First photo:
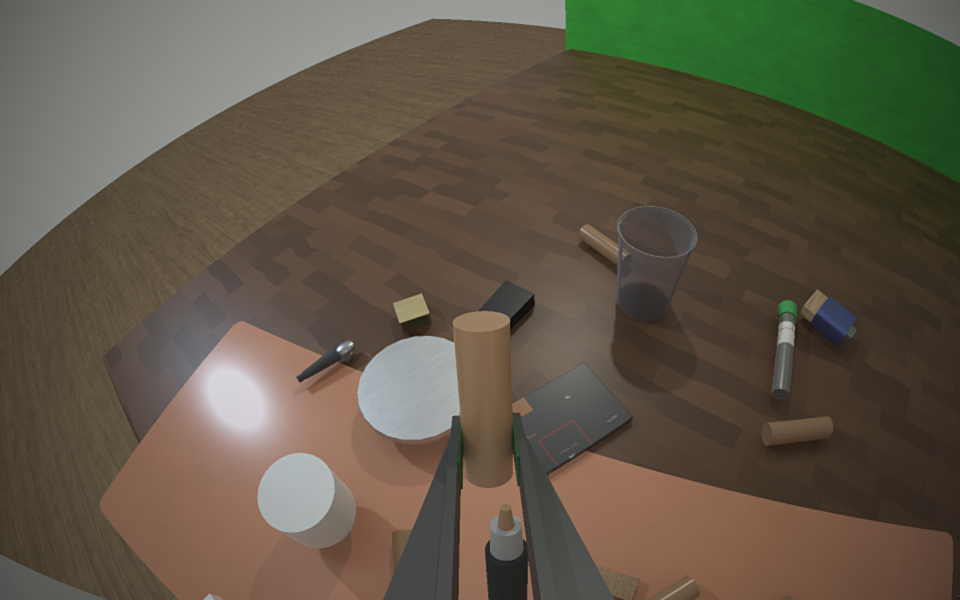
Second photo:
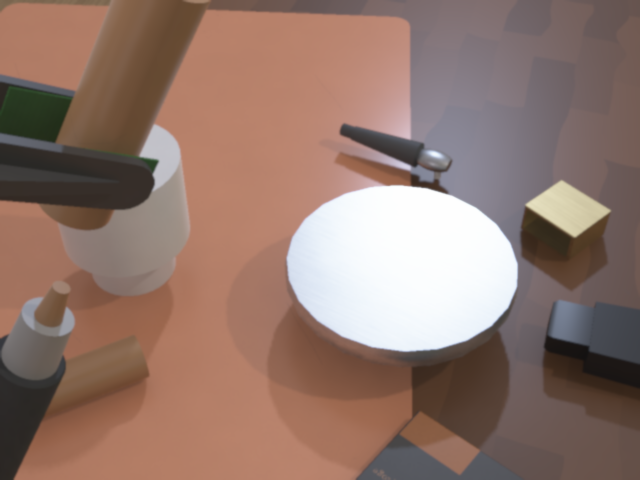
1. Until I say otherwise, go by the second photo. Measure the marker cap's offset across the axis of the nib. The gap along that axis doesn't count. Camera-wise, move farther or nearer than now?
Nearer

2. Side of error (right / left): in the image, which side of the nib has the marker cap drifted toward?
Left

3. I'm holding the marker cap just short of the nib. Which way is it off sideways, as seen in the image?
Left.

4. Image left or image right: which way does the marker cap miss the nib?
Image left
